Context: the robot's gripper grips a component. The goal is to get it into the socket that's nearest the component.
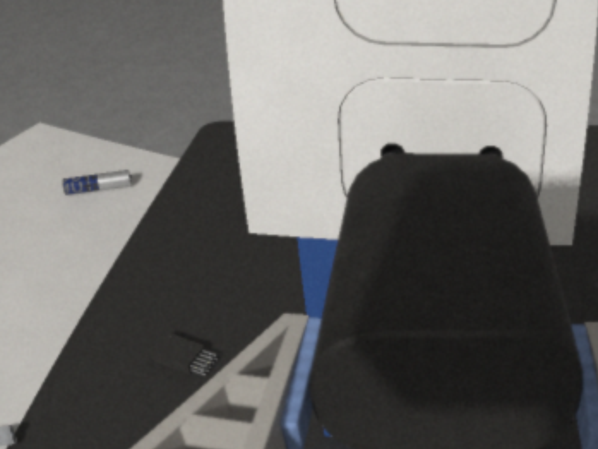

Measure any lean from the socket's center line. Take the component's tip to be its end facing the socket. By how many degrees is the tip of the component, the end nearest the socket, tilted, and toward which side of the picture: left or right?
2.1° to the left

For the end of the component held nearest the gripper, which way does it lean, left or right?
right

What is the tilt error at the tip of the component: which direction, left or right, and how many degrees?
Left, 2.1°
